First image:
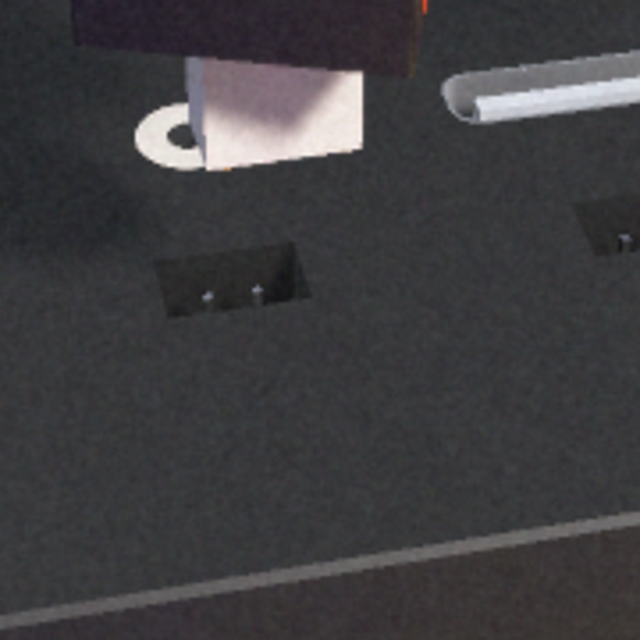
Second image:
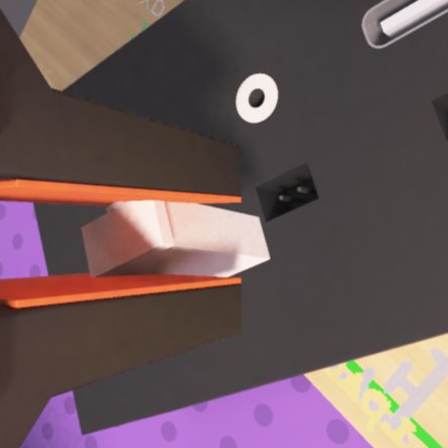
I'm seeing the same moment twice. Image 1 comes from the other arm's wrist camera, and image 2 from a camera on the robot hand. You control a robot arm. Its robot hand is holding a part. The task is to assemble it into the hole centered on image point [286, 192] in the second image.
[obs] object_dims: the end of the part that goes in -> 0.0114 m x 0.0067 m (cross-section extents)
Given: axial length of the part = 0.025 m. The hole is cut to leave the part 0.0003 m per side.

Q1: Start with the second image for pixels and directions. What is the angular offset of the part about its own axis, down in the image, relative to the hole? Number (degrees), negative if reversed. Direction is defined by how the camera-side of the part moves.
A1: -0.7
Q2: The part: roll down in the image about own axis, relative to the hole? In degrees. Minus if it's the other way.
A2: -0.7
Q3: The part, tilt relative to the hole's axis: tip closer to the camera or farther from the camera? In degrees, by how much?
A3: closer, 1.4°
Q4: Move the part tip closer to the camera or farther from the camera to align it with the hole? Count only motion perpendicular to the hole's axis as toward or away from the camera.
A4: farther
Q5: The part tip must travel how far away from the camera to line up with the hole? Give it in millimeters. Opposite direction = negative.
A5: 7
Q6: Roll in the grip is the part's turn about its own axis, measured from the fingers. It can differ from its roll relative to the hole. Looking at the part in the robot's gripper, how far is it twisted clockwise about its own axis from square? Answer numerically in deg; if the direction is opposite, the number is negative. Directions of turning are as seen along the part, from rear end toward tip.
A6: -21.6
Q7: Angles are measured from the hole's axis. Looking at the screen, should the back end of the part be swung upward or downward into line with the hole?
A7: downward
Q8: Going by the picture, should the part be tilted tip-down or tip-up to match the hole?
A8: tip-up
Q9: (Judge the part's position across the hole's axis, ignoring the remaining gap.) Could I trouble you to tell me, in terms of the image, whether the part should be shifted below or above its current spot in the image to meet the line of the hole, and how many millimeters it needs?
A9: Above, 11 mm
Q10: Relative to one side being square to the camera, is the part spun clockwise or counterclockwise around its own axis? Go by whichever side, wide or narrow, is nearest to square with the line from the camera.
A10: counterclockwise
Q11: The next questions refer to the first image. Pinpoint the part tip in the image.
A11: [274, 137]
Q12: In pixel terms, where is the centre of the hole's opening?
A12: [232, 279]
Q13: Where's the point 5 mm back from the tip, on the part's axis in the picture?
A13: [273, 79]
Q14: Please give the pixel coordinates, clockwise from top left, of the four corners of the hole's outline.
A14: [152, 261], [293, 241], [312, 298], [168, 318]
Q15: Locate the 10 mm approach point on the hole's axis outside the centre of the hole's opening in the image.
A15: [230, 185]
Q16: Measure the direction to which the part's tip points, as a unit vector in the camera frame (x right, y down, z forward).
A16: [0.02, 0.84, 0.54]
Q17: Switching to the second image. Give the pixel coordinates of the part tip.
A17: [235, 251]
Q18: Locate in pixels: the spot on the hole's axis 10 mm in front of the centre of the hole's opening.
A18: [257, 187]
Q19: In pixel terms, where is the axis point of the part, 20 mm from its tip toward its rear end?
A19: [147, 238]
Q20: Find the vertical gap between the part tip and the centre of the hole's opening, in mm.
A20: 24 mm
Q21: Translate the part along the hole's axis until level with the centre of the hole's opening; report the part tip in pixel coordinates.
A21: [310, 254]
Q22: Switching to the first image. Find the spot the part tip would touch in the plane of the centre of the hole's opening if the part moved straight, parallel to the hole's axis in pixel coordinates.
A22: [275, 380]
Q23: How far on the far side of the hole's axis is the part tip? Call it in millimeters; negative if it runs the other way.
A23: -12
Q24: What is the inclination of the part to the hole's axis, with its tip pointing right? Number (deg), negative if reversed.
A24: 0.5
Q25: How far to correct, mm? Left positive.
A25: 3 mm
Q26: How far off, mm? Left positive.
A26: -3 mm
